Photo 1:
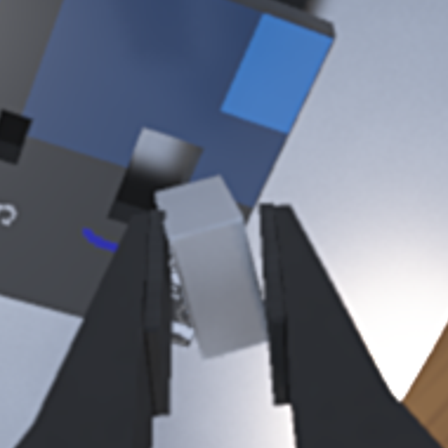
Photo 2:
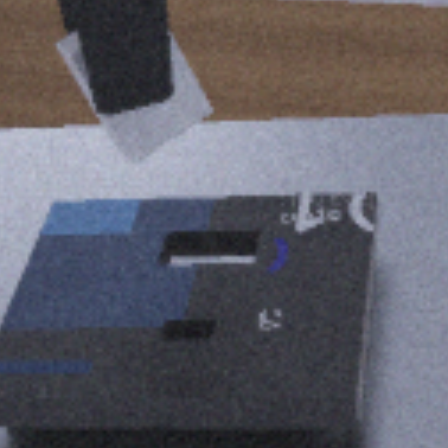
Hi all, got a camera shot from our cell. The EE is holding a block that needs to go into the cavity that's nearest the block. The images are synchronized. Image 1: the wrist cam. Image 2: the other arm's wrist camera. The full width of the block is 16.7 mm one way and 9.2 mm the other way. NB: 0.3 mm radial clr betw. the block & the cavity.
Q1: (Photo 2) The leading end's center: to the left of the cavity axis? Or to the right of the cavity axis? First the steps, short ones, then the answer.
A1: Leading end at (165, 131), cavity at (209, 247)
Gap along the axis ≈ 21.2 mm
Pushed straight in, it lands at (182, 229)
Its miss has a component of 23.5 px to the left
Scale that way ≈ 5.51 px/mm
Offset = 23.5 / 5.51 = 4.3 mm
=> Left
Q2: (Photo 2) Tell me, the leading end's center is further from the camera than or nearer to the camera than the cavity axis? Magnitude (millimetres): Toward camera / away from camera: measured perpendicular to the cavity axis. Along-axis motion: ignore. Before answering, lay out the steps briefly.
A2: Photo 2: leading end at (165, 131), cavity at (209, 247)
Photo 1: leading end at (202, 239), cavity at (154, 183)
Let g be the gap along the axis, d the offset away from photo 2's camera, and s the offset to the right in photo 2
s ≈ -4.3 mm
In photo 2 it looks 21.3 mm out along the axis: 0.82 g + 0.57 d + 0.01 s = 21.3
In photo 1 it looks 7.0 mm across the axis (right is positive): 1.0 d - 0.04 s = 7.0
Solving: g = 21.3 mm, d = 6.8 mm
=> Further, 6.8 mm
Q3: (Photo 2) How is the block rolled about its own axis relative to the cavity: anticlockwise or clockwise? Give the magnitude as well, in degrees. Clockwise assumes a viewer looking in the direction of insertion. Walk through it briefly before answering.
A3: Across its leading end, its midline runs from (126, 157) to (204, 105)
Matched to the cavity, that would run from (124, 145) to (207, 117)
So it's rolled about 34° anticlockwise
=> Anticlockwise, 34°
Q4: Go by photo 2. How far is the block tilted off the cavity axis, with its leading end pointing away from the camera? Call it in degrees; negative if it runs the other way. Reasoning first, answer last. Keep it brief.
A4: If it were straight, the block would be seen about 60° from end-on
It's seen about 65° from end-on
Its back end leans 65 - 60 = 5° further from the camera, so its leading end points nearer to the camera
=> -5
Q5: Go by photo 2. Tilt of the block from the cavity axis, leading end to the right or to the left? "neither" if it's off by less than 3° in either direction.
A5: Right
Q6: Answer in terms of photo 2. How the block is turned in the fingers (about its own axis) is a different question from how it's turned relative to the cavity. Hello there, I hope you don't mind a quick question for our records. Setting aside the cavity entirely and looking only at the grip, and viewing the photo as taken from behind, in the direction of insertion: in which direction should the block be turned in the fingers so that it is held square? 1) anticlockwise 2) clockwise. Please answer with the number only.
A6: 2
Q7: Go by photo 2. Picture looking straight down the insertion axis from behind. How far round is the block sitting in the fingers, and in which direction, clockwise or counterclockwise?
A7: 10° counterclockwise
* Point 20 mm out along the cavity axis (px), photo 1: (150, 255)
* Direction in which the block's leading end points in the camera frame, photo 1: [-0.23, -0.20, 0.95]
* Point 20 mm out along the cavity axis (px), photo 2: (194, 153)
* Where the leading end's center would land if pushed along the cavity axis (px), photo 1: (201, 164)
